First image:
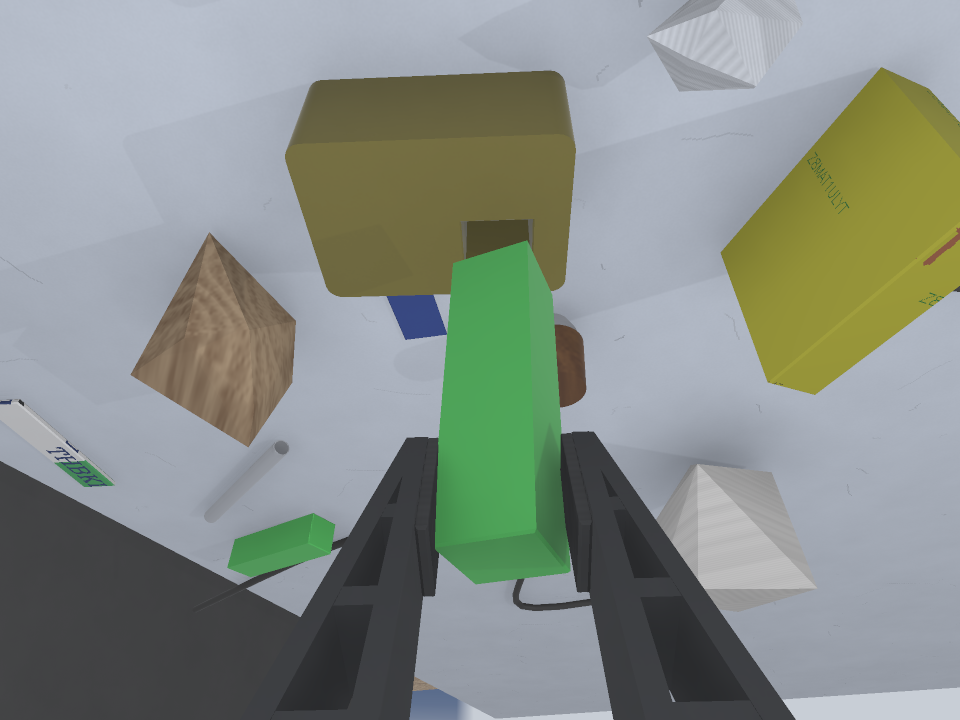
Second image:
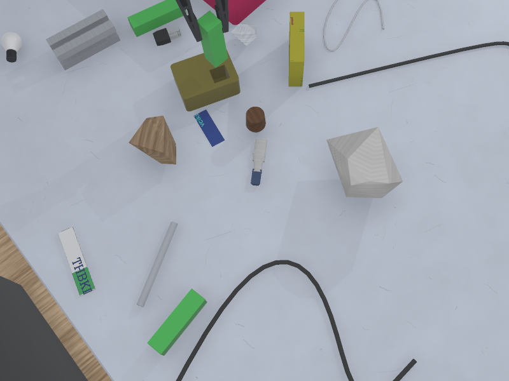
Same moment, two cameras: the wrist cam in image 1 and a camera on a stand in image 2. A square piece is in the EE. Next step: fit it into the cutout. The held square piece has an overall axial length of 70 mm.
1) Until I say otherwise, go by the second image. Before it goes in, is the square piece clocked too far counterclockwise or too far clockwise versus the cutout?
counterclockwise

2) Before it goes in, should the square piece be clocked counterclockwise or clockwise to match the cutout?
clockwise

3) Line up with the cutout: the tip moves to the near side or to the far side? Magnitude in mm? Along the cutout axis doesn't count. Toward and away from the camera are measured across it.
Near side, 8 mm

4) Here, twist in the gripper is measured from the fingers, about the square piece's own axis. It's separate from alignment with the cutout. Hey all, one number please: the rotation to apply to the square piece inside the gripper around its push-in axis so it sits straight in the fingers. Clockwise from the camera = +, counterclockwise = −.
20°

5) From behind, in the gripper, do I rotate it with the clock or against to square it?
with

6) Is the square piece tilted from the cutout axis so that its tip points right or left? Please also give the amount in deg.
Right, 1°

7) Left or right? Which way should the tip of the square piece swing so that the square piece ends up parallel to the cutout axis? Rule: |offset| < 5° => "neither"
neither

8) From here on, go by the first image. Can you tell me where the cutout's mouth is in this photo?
(497, 249)

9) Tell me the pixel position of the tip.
(503, 278)

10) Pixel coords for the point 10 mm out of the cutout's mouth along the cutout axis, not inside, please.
(498, 274)

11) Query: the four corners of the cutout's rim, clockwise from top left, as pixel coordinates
(461, 222), (532, 220), (531, 273), (465, 275)

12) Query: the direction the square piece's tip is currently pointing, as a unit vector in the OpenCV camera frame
[0.03, -0.77, 0.64]

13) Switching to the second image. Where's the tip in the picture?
(216, 58)

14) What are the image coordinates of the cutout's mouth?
(219, 73)

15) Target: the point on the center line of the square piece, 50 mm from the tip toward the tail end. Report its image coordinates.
(211, 32)

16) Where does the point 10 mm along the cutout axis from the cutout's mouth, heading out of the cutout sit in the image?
(218, 69)

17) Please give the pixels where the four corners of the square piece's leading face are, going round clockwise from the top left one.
(205, 58), (217, 48), (227, 58), (215, 67)

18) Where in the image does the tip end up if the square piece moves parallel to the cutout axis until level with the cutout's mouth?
(218, 67)

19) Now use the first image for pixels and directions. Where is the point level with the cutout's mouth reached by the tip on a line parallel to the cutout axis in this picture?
(502, 225)
